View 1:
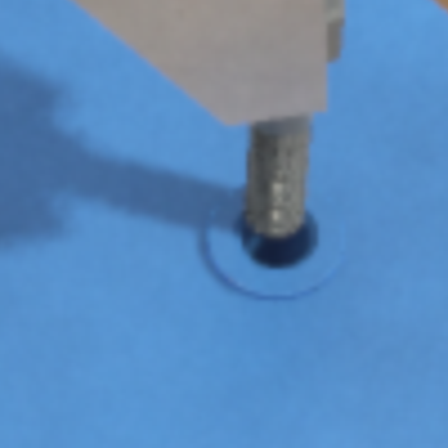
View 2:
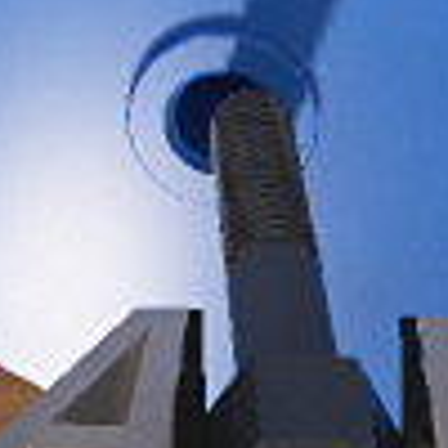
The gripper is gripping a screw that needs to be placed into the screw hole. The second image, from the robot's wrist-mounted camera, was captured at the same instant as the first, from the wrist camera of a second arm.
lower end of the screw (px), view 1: (274, 214)
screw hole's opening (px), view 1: (276, 234)
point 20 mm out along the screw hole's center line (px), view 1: (278, 164)
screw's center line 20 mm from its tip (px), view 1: (279, 135)
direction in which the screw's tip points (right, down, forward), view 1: [-0.01, 0.58, 0.82]
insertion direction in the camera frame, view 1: [0.03, 0.50, 0.87]
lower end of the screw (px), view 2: (251, 125)
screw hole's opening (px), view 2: (222, 123)
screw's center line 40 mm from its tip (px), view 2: (293, 404)
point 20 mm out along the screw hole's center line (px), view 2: (218, 236)
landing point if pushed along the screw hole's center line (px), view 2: (251, 122)
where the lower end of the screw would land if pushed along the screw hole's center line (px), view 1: (274, 216)

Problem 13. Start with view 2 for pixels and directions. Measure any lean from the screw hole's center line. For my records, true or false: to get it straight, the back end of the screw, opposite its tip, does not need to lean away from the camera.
True

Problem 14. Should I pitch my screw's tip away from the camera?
Yes.

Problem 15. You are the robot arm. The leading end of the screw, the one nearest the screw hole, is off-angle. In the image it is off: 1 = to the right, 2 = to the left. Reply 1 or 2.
2

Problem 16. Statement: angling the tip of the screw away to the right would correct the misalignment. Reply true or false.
true

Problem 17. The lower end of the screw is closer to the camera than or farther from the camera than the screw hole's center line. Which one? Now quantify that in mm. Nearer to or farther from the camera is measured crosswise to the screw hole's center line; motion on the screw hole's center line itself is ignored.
closer, 0.3 mm

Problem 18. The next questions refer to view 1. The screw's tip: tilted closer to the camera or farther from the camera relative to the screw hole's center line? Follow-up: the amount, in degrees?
closer, 5°

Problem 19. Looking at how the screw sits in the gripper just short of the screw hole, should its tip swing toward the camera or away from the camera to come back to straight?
Its tip should swing 5° away from the camera.
